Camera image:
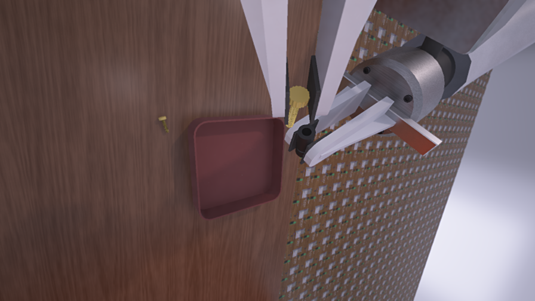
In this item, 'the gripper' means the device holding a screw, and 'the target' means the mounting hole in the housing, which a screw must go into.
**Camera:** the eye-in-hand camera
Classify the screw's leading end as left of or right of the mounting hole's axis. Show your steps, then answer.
Tip at (289, 124), mounting hole at (306, 131)
Gap along the axis ≈ 6.7 mm
Pushed straight in, it lands at (289, 131)
Its miss has a component of 17.5 px left
Scale that way ≈ 1.84 px/mm
Offset = 17.5 / 1.84 = 9.5 mm
Answer: left

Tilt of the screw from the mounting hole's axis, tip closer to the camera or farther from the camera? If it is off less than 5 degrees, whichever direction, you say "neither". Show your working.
If it were straight, the screw would be seen about 34° from end-on
It's seen about 36° from end-on
Its rear end leans 36 - 34 = 2° farther from the camera, so its tip points closer to the camera
Answer: neither

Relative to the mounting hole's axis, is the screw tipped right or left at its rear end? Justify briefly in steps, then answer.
Tip at (289, 124)
20 mm back along its center line: (297, 98)
If it were straight, that would be at (290, 98)
The difference has a component of 6.6 px right
At about 2.3 px/mm, that's 6.6 / 2.3 = 2.9 mm
Its rear end leans asin(2.9 / 20) = 8° that way, so its tip points left
Answer: right

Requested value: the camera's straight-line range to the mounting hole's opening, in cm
11.8 cm
